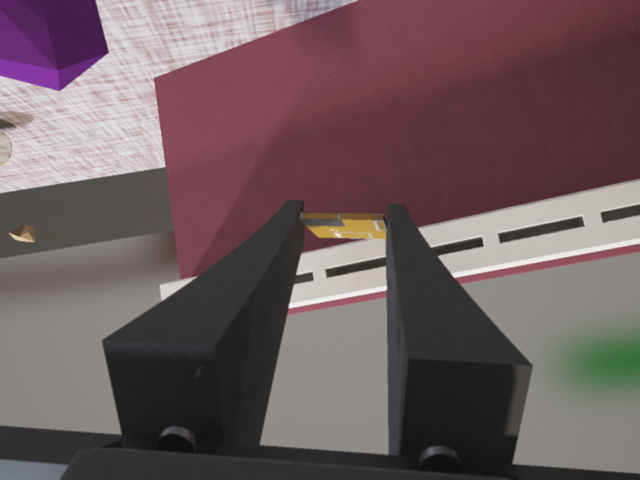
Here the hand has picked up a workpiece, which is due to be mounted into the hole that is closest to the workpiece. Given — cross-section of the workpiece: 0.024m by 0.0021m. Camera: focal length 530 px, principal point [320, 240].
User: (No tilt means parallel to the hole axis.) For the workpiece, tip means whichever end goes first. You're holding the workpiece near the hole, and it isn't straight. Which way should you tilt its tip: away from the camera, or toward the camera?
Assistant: toward
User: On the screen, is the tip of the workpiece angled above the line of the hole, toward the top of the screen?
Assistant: No
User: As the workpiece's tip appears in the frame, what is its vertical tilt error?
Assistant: Tip tilted down
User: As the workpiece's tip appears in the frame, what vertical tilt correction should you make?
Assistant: Tip tilted up
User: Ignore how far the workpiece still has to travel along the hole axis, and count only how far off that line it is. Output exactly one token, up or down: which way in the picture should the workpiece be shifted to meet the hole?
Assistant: down
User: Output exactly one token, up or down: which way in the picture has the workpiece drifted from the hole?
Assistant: up
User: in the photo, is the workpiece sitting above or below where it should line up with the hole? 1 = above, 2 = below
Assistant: 1
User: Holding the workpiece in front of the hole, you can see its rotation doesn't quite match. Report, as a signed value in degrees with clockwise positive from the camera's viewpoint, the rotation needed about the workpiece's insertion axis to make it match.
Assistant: -13 degrees
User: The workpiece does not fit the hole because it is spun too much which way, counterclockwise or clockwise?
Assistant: clockwise
